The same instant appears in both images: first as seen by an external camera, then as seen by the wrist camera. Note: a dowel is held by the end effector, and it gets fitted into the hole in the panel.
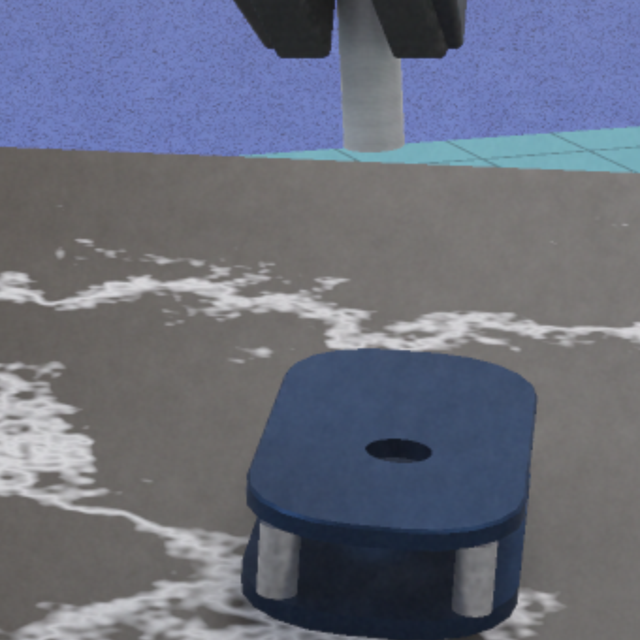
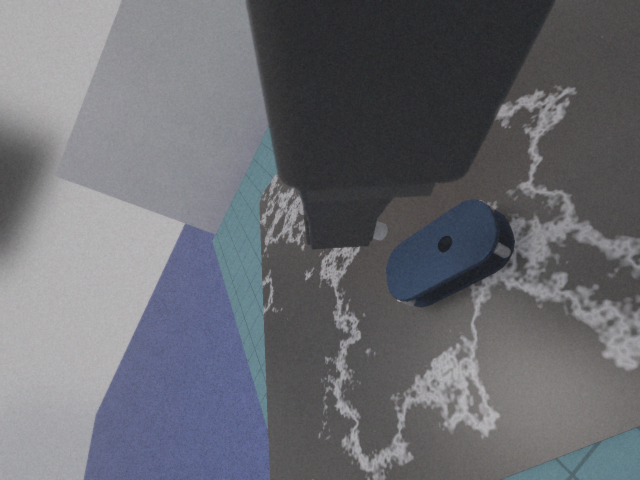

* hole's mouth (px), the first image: [398, 450]
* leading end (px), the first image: [374, 145]
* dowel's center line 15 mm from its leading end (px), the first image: [368, 28]
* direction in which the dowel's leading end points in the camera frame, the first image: [0.03, 0.95, 0.31]
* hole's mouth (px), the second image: [444, 244]
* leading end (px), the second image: [381, 231]
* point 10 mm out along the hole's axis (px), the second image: [431, 237]
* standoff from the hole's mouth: 38.8 mm
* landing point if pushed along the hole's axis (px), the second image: [439, 259]
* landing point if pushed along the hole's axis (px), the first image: [355, 432]

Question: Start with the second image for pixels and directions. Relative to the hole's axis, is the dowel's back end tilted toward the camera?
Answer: yes

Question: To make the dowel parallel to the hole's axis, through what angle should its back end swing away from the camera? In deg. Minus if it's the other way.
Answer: 5
